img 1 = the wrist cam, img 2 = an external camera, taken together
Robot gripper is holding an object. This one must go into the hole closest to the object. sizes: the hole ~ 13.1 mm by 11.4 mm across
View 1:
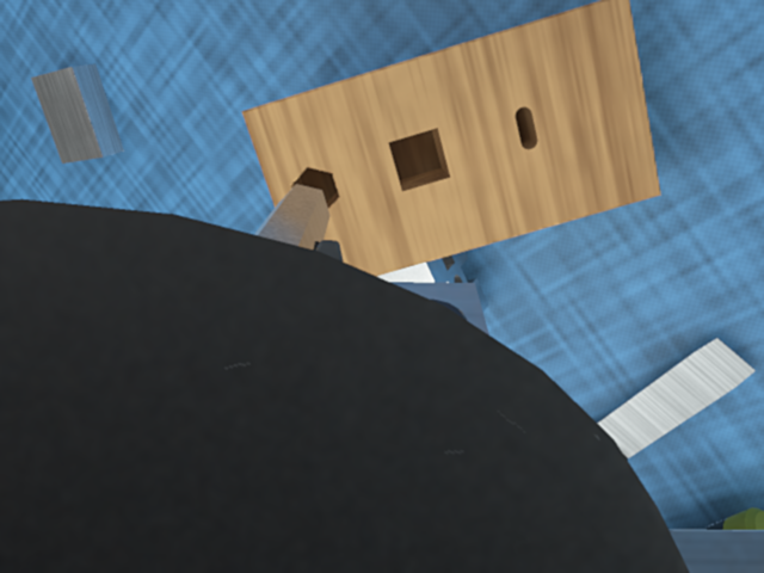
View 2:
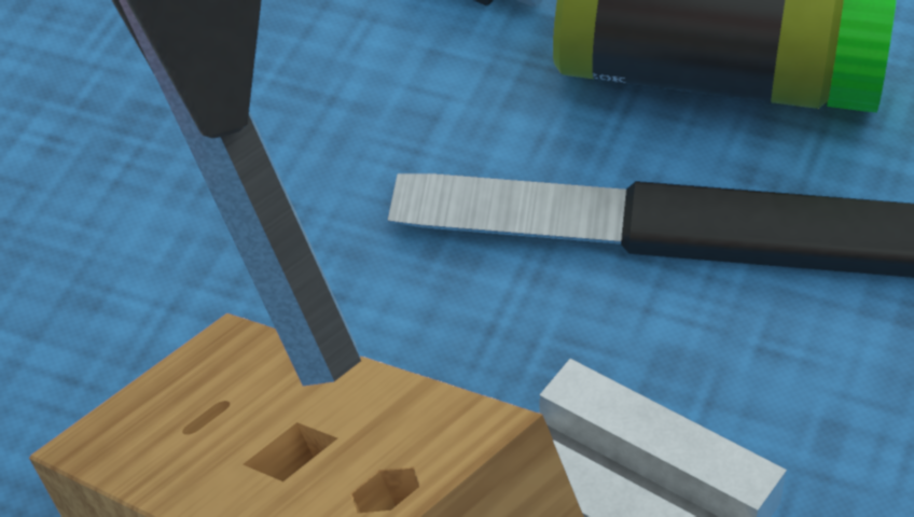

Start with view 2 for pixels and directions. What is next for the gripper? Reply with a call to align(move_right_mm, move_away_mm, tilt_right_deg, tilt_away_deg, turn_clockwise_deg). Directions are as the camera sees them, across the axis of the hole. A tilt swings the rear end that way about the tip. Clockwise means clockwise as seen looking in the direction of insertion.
align(-0.3, 0.3, 0, -1, 0)
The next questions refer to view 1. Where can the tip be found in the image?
(304, 209)
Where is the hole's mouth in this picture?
(315, 191)
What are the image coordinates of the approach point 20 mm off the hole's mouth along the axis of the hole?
(308, 203)
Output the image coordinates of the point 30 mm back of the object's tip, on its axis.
(289, 238)
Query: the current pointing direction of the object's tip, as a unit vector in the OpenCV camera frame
[-0.03, -0.29, 0.96]
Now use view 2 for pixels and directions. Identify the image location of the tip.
(329, 365)
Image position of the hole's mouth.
(385, 489)
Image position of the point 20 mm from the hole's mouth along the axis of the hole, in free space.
(341, 395)
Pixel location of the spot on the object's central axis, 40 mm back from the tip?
(232, 156)
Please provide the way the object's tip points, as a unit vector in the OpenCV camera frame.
[0.35, 0.83, 0.43]
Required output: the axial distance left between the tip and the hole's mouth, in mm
26.1 mm
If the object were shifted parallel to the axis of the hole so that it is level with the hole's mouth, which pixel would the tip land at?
(386, 489)
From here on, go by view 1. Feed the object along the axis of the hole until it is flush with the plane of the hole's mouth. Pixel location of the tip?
(314, 192)
